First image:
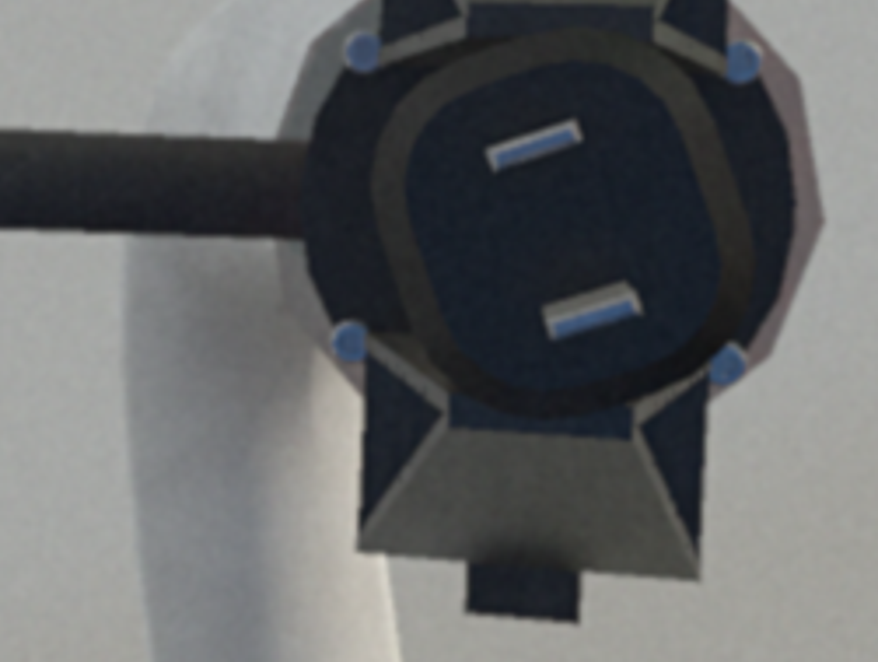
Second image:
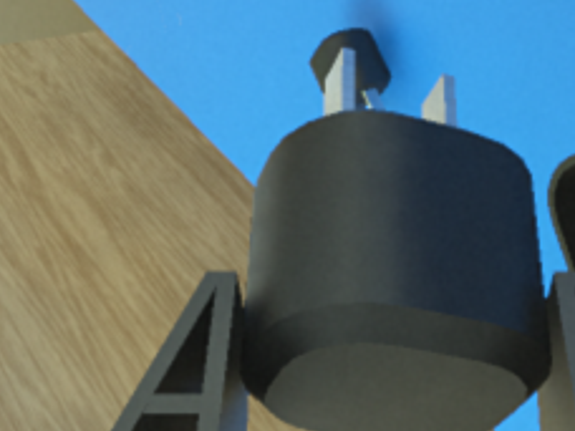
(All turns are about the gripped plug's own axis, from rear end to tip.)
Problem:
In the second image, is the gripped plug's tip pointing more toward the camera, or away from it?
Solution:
away
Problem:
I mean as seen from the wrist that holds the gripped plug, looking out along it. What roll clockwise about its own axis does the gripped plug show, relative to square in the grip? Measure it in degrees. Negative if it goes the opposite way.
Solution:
21
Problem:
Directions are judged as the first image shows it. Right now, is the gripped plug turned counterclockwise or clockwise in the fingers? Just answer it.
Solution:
counterclockwise
